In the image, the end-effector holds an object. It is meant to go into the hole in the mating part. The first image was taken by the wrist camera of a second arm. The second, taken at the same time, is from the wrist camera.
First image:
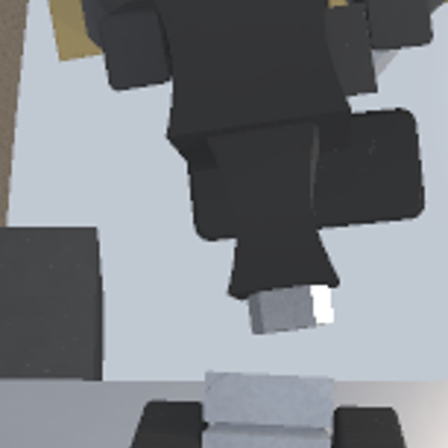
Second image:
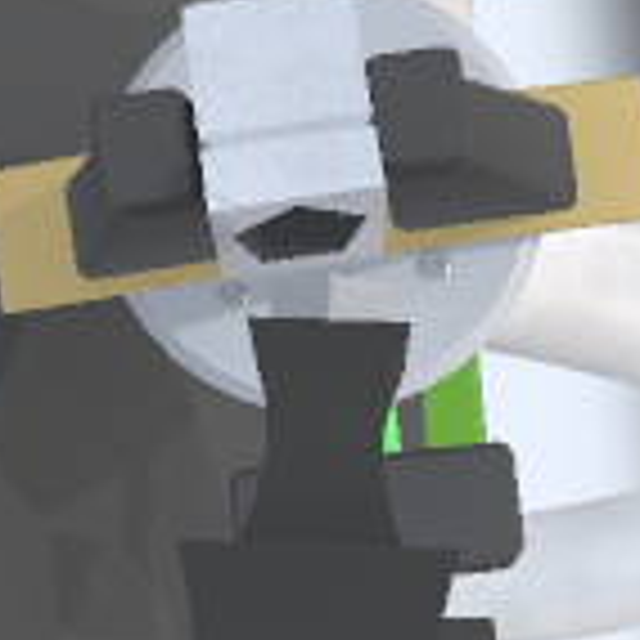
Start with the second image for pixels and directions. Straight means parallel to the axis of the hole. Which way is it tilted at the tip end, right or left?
right

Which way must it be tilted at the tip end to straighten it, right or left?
left

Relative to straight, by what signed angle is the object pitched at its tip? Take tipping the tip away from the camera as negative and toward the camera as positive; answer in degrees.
+4°

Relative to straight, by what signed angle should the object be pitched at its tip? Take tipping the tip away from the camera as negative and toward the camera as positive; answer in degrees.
-4°

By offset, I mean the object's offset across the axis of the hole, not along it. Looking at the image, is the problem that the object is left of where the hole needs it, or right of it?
It's right of it.

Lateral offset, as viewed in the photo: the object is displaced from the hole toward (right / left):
Right
